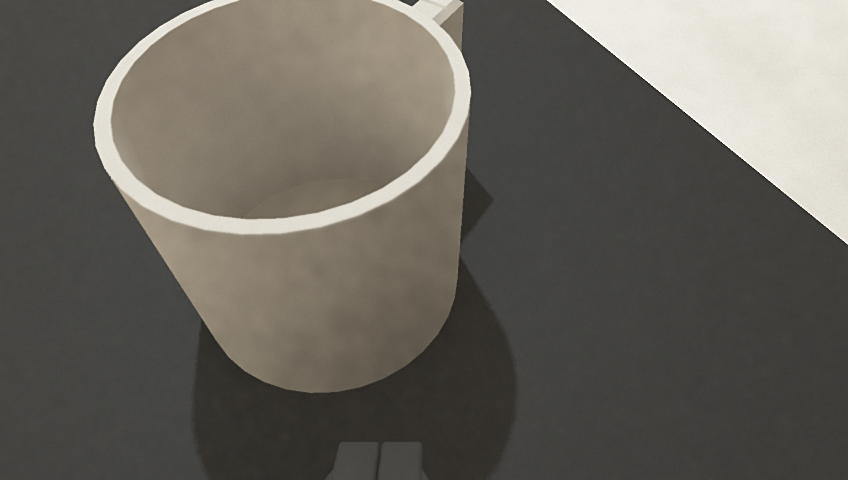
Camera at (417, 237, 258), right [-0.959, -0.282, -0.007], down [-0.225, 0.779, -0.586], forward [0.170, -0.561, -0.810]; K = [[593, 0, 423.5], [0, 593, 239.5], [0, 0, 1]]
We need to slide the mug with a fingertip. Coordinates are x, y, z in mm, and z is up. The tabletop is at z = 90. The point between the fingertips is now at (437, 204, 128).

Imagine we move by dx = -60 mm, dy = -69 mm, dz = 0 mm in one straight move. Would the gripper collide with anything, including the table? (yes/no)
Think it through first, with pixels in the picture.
Path of the gripper's tip: (381, 455) to (683, 261)
Height above the table: 38 mm to 38 mm
Nothing is in the way.
Answer: no

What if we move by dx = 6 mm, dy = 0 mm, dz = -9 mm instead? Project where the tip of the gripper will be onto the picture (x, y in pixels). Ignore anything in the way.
(359, 459)

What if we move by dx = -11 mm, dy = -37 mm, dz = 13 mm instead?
(476, 294)
